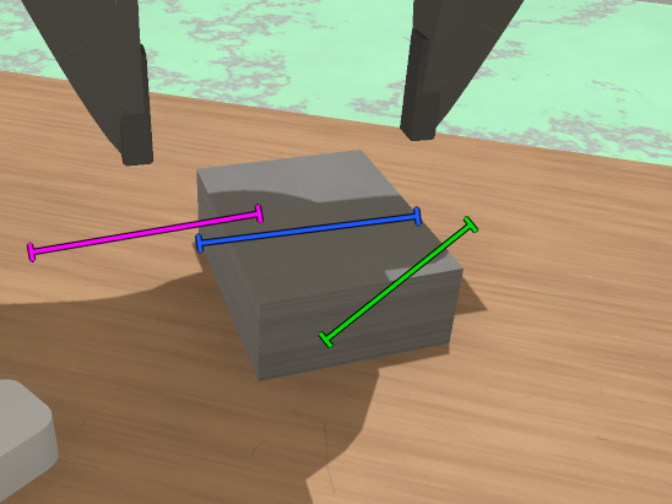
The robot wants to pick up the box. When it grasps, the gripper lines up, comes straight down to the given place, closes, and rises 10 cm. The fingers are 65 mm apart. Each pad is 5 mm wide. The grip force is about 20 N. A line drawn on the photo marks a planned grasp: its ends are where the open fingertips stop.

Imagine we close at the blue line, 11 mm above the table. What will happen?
It's held firmly, and lifts cleanly.
